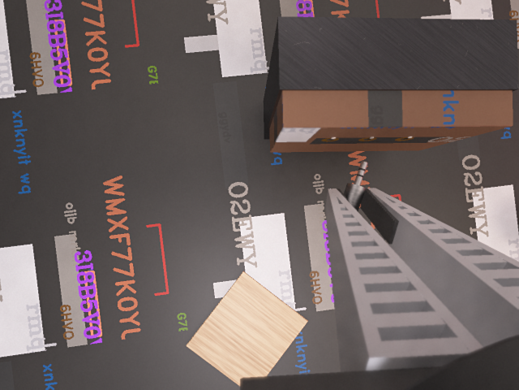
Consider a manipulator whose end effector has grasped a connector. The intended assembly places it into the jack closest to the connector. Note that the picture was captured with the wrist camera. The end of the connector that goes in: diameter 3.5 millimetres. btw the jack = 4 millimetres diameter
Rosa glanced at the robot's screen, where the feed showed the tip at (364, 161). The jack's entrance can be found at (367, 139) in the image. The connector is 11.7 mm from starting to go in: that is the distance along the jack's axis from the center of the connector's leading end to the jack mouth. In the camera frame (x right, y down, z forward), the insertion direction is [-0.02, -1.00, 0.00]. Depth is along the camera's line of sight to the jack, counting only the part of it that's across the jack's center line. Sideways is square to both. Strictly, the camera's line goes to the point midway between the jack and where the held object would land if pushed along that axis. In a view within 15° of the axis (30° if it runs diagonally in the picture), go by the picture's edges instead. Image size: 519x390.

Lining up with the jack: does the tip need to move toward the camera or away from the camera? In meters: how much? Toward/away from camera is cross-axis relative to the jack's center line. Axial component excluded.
Unclear from this view: somewhere between 0.003 m toward and 0.009 m away. I'd look again from closer, or from another side.
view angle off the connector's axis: 76°
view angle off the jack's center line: 79°
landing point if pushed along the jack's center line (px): (364, 140)
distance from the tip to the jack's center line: 0.002 m
